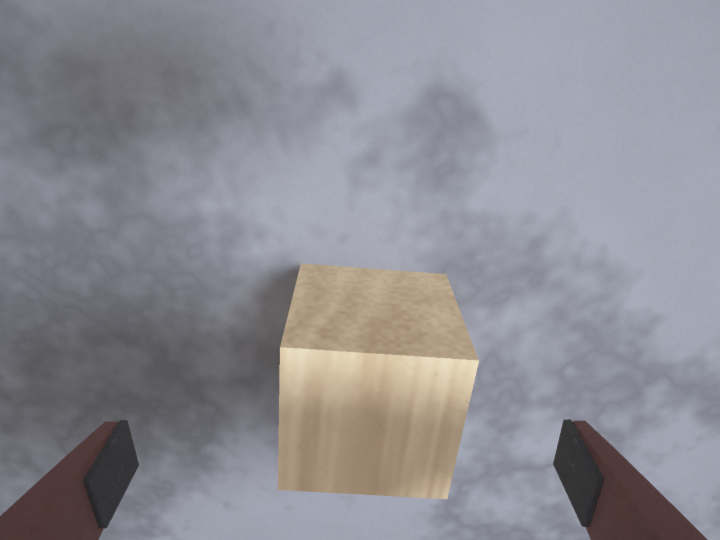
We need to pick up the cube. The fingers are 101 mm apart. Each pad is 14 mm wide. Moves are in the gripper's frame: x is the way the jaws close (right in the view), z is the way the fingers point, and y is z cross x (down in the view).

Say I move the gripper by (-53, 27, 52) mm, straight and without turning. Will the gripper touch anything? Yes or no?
Yes
